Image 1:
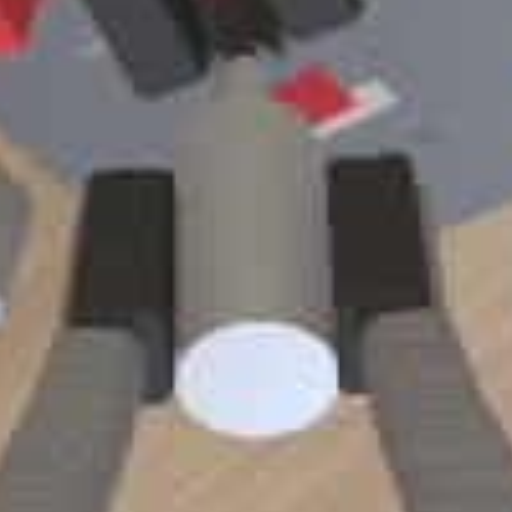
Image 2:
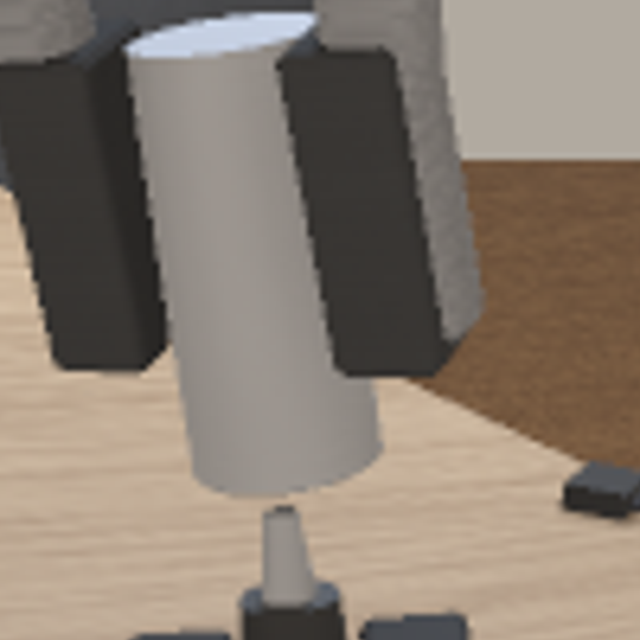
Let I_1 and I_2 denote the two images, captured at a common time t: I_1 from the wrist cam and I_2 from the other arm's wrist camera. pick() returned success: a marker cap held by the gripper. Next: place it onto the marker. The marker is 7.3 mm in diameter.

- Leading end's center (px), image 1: (248, 150)
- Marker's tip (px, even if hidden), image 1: (246, 114)
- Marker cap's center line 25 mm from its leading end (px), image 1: (256, 353)
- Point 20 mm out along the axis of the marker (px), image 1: (249, 282)
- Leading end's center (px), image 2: (288, 462)
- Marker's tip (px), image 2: (281, 511)
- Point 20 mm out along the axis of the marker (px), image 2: (250, 203)
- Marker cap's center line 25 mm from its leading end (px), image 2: (231, 82)
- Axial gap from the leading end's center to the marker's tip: 3 mm
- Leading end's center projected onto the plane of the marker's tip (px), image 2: (292, 502)
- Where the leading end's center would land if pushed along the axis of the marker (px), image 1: (247, 129)
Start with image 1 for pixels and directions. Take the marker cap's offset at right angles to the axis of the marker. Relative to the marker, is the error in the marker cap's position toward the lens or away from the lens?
Away from the lens
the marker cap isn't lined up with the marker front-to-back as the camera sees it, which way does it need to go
forward, toward the camera
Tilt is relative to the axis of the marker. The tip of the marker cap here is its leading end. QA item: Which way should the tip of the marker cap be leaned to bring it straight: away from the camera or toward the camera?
The tip should be leaned 4.5° toward the camera.
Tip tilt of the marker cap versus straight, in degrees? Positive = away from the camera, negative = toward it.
+4.5°
